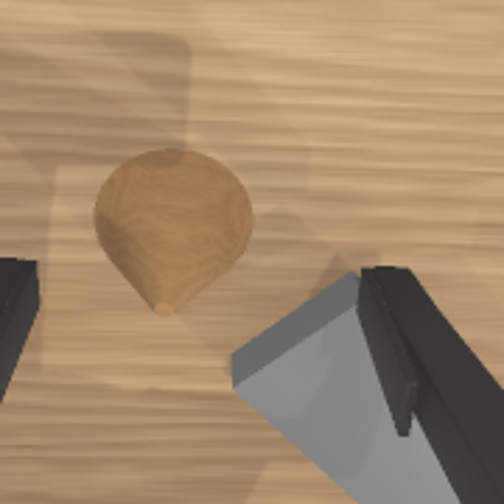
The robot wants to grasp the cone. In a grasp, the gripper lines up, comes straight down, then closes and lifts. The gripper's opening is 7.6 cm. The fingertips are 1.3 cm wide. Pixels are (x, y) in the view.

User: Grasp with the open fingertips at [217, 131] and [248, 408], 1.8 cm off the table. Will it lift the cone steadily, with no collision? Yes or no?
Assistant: No
